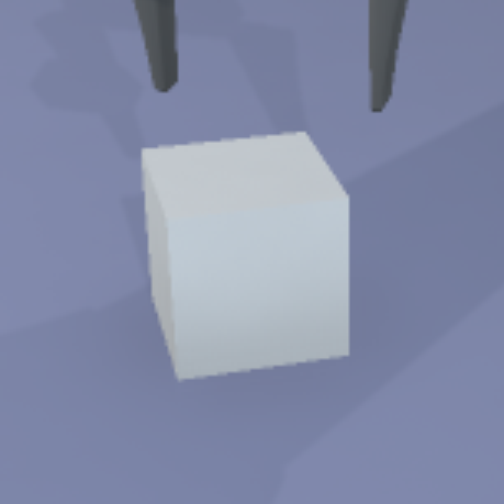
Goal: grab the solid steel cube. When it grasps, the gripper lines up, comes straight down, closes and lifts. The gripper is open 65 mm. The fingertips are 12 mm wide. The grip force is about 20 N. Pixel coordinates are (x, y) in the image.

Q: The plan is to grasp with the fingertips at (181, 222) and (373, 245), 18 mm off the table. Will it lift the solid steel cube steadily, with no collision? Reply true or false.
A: false
